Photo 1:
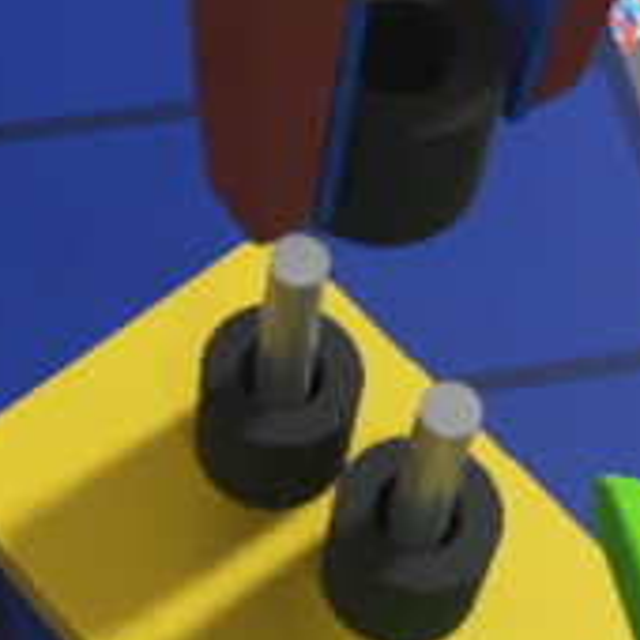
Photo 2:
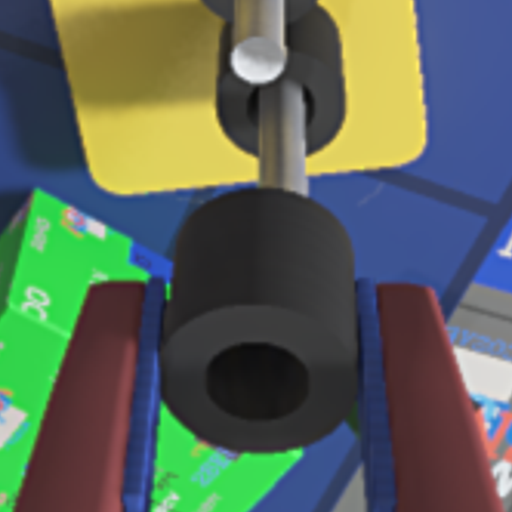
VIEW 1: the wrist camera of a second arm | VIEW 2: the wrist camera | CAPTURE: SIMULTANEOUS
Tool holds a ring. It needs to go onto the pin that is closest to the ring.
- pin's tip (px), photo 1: (299, 260)
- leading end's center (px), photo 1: (378, 159)
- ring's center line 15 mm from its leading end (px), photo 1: (394, 69)
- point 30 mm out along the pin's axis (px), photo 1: (323, 97)
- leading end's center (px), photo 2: (264, 257)
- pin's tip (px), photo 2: (258, 59)
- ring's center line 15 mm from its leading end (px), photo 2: (258, 354)
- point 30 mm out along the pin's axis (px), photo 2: (256, 202)
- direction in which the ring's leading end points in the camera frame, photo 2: [0.05, -0.44, 0.90]
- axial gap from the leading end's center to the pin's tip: 29 mm
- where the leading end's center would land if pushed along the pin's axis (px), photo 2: (264, 114)
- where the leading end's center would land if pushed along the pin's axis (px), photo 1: (347, 311)

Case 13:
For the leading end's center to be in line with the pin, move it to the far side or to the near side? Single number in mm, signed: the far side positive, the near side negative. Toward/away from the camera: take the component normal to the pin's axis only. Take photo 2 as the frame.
-8
